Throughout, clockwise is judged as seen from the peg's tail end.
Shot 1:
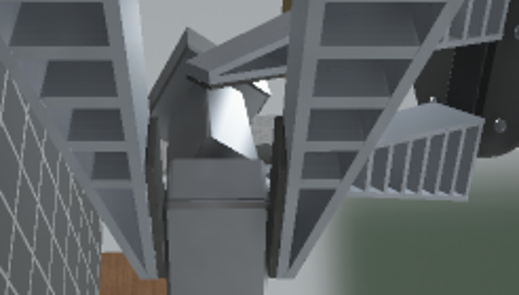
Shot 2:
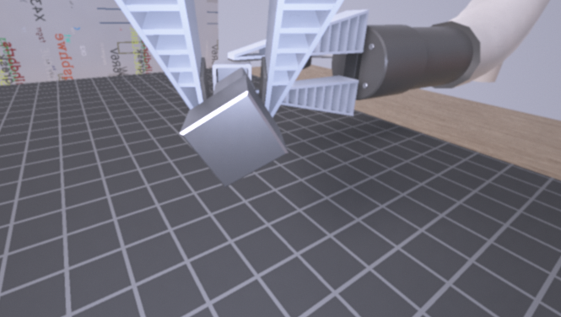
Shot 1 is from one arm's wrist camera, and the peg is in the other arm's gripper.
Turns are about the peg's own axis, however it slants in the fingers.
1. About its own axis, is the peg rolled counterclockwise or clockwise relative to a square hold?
Counterclockwise
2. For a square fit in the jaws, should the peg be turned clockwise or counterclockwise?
Clockwise
